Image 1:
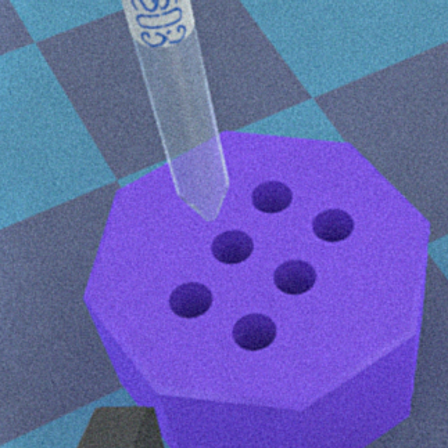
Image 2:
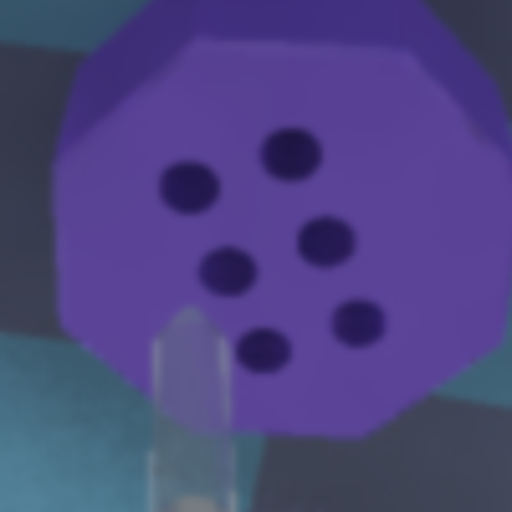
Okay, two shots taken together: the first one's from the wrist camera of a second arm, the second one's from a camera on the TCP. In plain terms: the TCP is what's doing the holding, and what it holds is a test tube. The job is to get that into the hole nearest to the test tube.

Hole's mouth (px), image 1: (254, 331)
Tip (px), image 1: (210, 216)
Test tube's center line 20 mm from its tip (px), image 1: (187, 124)
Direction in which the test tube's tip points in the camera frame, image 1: [0.03, 0.49, 0.87]
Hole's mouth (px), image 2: (189, 188)
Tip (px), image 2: (189, 313)
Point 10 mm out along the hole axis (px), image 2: (186, 224)
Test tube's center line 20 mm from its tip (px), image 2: (191, 419)
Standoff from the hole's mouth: 36.0 mm
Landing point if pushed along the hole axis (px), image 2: (200, 168)
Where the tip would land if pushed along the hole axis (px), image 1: (236, 335)
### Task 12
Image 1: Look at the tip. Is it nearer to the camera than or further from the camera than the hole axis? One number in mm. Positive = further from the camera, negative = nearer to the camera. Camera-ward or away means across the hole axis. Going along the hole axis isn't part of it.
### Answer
0.0
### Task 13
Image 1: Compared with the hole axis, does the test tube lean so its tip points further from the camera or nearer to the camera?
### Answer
Nearer
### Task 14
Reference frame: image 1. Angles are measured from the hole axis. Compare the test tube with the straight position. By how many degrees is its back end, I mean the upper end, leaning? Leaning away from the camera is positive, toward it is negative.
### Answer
+2°
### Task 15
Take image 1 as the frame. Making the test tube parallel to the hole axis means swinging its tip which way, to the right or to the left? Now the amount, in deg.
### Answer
1° left
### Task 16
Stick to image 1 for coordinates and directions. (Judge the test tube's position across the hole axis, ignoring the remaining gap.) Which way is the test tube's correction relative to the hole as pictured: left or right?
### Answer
Right
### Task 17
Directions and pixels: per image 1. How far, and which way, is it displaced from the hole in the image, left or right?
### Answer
3.5 mm left
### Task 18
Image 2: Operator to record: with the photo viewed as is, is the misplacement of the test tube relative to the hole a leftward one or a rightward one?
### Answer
Rightward
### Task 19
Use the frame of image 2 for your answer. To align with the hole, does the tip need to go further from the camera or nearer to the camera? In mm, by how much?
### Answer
3.3 mm further
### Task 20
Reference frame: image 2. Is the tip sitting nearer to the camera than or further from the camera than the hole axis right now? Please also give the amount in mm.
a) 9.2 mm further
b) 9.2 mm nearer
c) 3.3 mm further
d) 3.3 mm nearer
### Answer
d
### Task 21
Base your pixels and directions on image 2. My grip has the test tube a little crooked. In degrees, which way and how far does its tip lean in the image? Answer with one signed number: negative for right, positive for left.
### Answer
3°
